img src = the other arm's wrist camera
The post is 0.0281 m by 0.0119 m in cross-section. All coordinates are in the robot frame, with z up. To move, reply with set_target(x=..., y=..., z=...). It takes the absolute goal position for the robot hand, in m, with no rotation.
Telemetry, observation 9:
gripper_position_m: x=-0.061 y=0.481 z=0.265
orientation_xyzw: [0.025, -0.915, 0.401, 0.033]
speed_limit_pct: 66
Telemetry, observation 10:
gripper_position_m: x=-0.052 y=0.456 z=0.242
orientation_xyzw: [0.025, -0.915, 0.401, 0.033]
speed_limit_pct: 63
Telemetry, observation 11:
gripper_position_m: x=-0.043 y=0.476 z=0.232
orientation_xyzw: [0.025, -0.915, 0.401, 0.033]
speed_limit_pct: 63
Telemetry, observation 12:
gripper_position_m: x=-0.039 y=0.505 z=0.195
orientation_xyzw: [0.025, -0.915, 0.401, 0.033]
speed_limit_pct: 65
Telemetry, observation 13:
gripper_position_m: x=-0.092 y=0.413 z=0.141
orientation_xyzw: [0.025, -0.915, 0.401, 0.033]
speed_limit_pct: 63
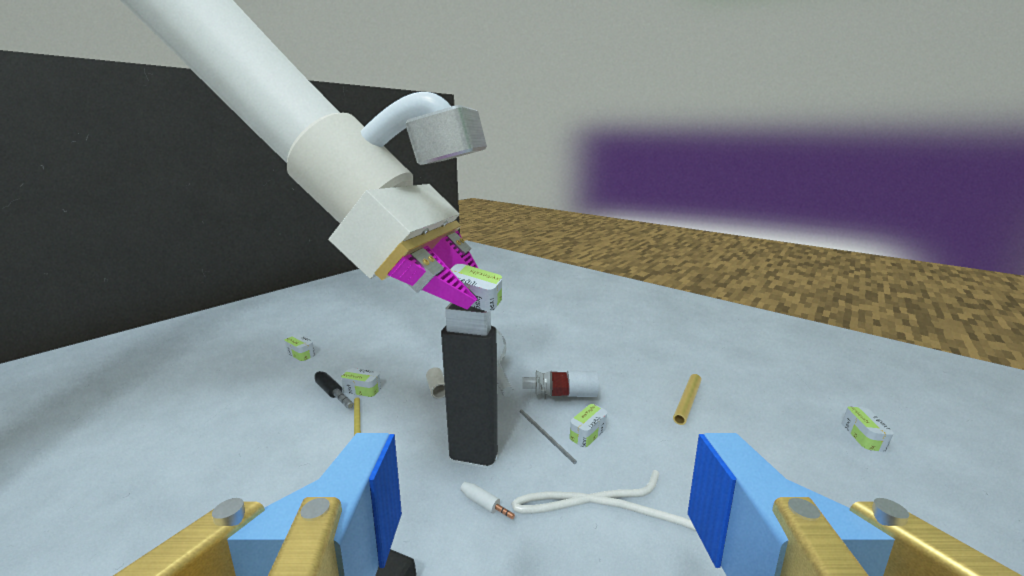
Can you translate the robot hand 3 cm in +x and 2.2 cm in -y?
set_target(x=-0.062, y=0.391, z=0.141)

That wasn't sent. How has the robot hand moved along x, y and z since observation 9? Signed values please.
x=-0.031 y=-0.068 z=-0.124
